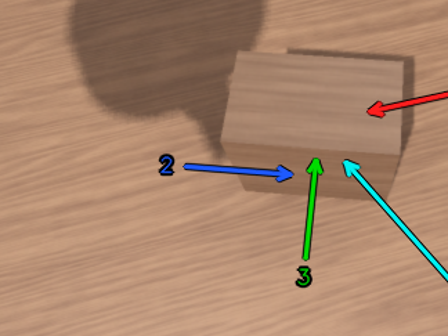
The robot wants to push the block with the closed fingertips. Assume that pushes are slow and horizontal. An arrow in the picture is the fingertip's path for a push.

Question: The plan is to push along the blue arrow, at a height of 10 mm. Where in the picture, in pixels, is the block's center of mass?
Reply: [317, 132]

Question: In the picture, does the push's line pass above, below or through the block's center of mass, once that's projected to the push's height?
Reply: Below it

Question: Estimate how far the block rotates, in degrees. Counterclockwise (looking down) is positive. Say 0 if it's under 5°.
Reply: 21
